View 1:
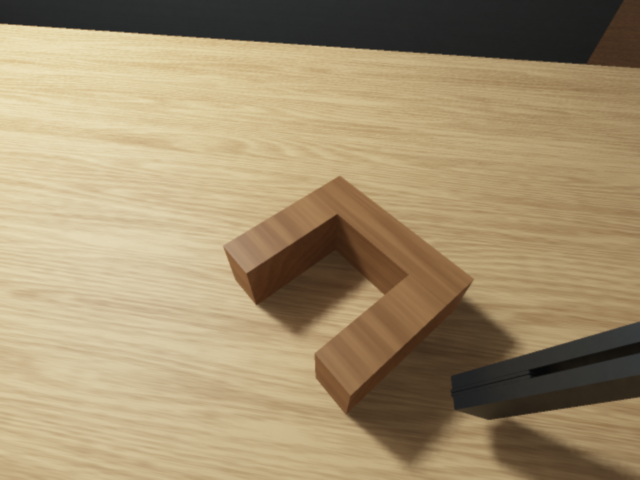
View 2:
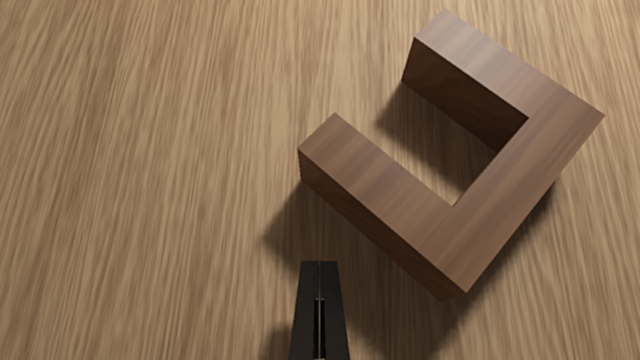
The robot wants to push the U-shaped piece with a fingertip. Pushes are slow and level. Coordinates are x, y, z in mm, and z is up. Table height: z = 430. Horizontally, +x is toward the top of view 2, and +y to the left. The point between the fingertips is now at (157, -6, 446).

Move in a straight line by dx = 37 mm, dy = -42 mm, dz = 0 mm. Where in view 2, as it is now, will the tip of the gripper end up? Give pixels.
(434, 179)

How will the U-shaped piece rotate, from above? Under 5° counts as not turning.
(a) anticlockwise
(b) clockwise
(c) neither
c
